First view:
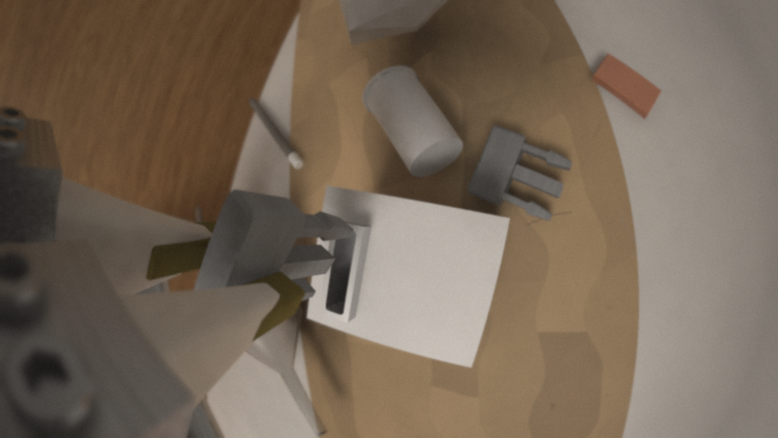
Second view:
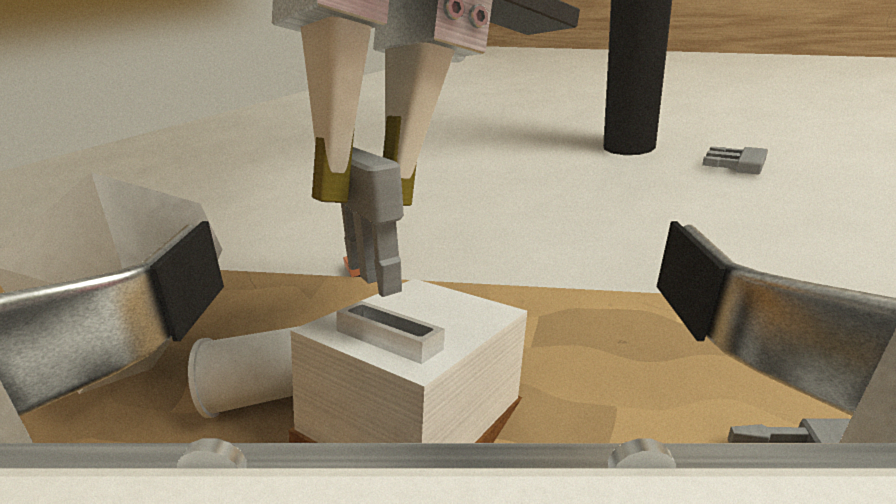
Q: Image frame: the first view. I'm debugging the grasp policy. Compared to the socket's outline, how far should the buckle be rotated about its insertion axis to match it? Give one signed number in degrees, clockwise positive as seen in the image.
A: -24.5°

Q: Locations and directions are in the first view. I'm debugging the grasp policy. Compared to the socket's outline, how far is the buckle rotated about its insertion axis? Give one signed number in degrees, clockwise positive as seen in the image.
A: 24.5°

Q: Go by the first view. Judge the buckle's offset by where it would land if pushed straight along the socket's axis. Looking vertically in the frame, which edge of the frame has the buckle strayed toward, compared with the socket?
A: The top edge

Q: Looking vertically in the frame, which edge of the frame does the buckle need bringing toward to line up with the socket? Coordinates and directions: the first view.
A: The bottom edge

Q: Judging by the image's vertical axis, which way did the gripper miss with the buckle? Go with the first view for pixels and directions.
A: Up

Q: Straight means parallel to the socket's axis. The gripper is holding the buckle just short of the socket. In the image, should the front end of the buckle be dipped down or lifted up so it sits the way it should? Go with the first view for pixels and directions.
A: up

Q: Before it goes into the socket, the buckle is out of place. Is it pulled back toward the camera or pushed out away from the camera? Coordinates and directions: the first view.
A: Pulled back

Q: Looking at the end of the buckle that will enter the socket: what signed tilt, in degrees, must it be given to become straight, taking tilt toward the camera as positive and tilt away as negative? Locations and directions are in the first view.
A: -6.4°

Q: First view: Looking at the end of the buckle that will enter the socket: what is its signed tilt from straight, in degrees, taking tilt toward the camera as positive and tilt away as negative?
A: 6.4°

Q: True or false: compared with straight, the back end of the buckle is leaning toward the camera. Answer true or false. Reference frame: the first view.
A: false

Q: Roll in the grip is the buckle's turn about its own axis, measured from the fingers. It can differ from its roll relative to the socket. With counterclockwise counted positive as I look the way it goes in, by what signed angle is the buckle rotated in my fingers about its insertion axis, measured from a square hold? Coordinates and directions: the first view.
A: -2.3°
